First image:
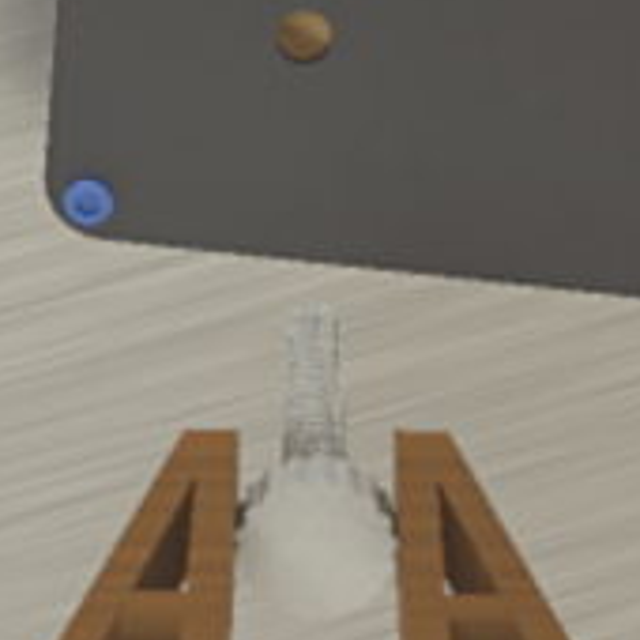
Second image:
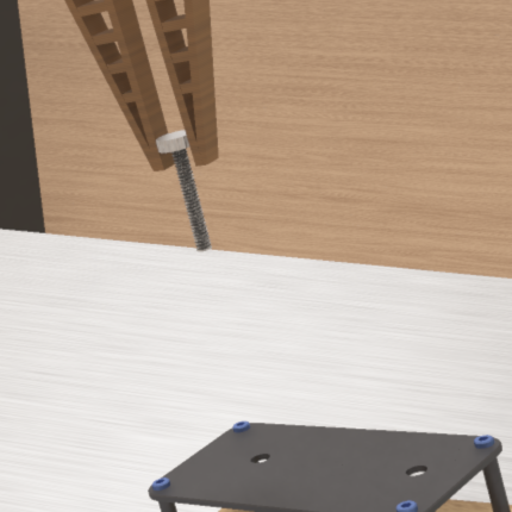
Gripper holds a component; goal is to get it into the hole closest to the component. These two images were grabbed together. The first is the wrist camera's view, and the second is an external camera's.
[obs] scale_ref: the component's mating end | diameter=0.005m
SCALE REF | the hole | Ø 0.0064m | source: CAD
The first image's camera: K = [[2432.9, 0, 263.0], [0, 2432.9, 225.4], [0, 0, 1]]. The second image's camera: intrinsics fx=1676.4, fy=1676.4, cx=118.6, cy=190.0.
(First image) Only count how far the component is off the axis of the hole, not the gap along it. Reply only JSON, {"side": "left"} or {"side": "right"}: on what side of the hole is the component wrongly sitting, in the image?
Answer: {"side": "right"}
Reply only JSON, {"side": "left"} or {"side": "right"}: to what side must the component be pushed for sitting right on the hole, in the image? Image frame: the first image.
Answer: {"side": "left"}
